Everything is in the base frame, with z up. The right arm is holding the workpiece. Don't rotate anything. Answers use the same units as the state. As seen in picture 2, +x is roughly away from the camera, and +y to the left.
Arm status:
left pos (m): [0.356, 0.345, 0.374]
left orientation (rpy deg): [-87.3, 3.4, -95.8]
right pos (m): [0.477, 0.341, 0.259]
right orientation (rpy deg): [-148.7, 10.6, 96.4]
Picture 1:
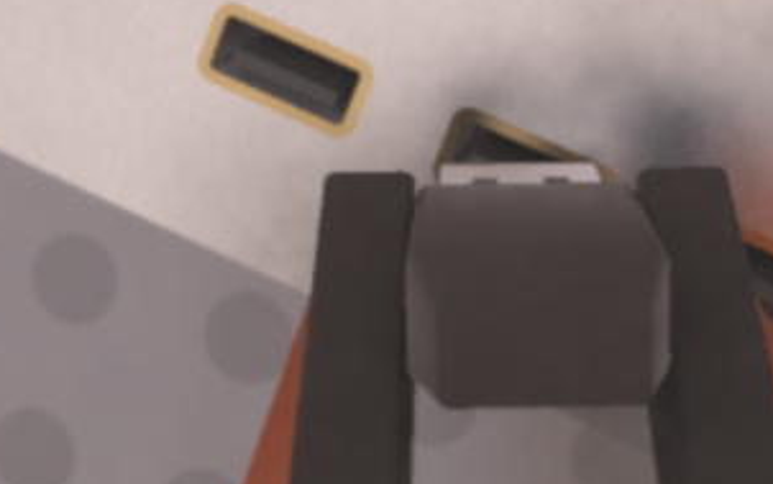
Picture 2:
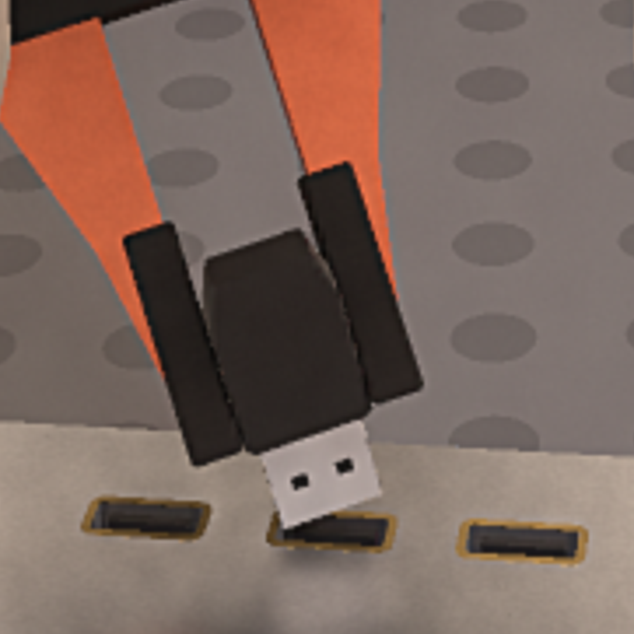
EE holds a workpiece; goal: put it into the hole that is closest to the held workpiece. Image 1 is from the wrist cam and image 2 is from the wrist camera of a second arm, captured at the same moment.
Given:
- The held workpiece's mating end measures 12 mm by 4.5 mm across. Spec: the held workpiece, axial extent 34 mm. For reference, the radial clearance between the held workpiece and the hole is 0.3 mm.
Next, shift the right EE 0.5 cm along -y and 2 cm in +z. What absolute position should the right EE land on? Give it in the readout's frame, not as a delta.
[0.477, 0.336, 0.279]
